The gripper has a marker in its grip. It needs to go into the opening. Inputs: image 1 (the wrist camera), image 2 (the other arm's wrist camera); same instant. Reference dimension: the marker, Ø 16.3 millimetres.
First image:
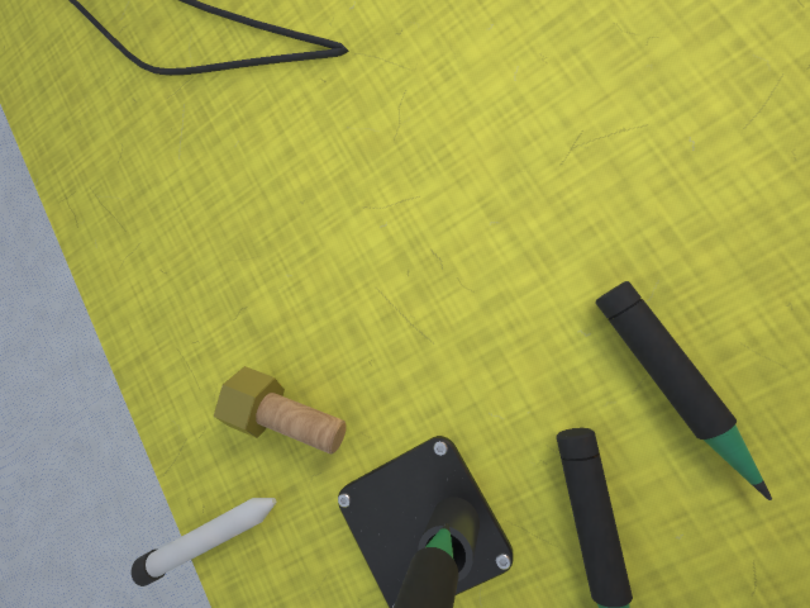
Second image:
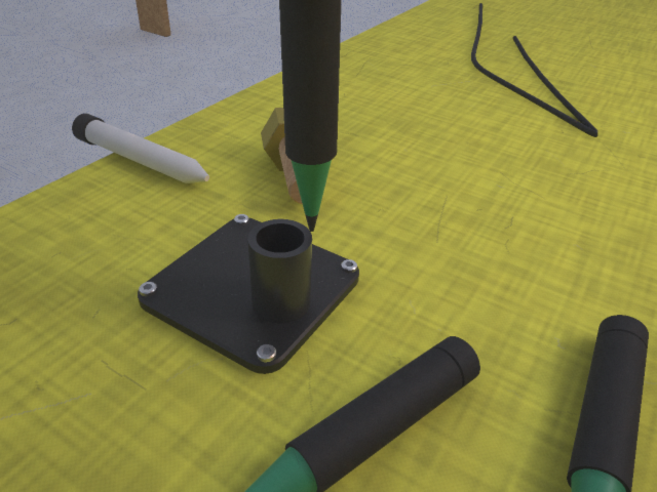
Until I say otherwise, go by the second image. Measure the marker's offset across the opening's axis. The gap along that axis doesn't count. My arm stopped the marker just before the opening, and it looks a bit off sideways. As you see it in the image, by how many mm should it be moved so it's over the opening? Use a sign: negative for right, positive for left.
+11 mm

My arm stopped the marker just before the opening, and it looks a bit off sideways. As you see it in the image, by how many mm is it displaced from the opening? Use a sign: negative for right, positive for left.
-11 mm

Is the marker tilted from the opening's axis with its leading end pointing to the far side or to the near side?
Far side

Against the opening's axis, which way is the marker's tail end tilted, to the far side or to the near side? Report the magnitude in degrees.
Near side, 2.2°

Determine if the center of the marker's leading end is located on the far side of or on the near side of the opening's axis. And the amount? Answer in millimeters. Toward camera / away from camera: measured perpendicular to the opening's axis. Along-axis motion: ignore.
Far side, 4 mm

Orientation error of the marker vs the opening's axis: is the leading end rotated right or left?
Right

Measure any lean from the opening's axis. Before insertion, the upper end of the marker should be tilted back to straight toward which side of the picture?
Right
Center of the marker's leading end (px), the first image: [447, 525]
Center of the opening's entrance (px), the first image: [445, 554]
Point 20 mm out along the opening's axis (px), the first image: [435, 582]
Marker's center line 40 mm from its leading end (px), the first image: [429, 587]
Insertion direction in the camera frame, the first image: [0.25, 0.05, 0.97]
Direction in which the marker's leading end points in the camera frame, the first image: [0.23, 0.01, 0.97]
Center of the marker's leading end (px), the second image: [311, 230]
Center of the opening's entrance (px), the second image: [280, 237]
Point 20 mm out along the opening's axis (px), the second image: [279, 188]
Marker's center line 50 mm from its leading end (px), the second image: [310, 97]
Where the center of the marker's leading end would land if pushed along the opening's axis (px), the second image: [311, 230]
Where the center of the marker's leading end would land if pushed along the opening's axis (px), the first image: [447, 524]

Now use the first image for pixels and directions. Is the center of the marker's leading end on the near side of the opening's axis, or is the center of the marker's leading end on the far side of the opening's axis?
Near side

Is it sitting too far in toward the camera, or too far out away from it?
Too far in toward the camera
